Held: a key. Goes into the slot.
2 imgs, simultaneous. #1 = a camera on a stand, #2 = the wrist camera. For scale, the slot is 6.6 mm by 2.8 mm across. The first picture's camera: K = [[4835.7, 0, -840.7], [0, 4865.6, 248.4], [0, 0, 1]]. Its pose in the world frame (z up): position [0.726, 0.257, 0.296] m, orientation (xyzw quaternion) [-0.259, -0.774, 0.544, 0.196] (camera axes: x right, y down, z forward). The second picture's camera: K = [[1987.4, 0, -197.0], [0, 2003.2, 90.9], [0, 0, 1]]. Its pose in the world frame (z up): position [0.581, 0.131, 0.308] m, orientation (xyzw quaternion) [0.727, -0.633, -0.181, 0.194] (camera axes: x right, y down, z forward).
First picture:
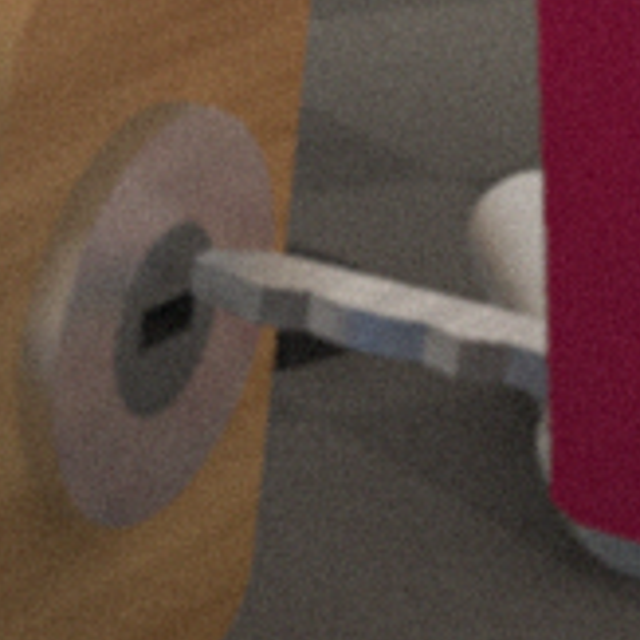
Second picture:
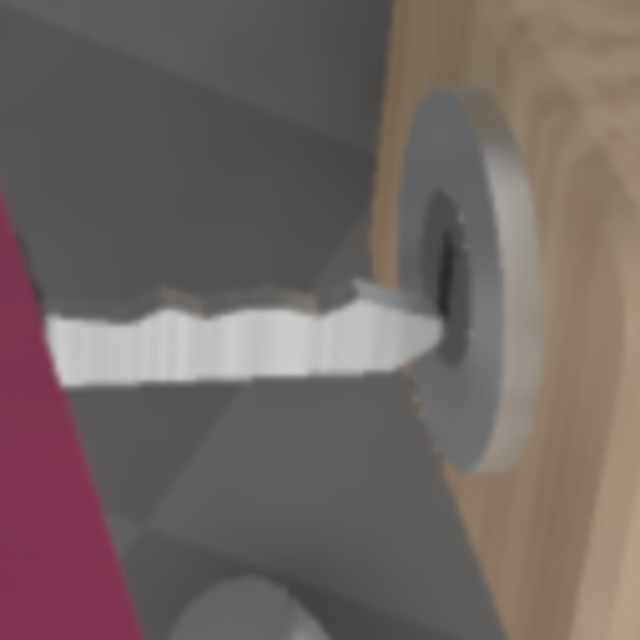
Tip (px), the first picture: [201, 272]
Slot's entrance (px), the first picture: [166, 320]
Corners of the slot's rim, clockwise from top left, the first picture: [140, 311], [196, 285], [191, 328], [136, 355]
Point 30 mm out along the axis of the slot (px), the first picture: [630, 448]
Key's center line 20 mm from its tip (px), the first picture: [508, 351]
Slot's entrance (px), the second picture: [446, 278]
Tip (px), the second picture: [435, 320]
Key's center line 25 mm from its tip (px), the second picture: [65, 337]
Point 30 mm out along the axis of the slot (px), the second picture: [8, 294]
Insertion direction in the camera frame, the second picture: [1.00, -0.04, -0.04]
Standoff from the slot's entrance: 1.4 mm
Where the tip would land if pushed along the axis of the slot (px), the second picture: [456, 319]
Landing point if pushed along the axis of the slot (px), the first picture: [181, 267]
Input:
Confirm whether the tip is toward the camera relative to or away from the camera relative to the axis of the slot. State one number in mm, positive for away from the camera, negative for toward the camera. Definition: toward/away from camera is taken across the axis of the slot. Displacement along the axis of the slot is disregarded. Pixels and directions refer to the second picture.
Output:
-1.7
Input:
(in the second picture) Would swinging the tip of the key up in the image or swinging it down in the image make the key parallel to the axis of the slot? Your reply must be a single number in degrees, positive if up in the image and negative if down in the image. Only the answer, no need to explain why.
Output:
-1
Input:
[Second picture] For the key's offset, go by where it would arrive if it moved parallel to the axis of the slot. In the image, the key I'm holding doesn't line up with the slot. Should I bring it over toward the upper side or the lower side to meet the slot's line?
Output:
upper
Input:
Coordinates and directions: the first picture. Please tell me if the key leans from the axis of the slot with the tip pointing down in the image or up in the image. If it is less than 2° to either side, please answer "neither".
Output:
neither
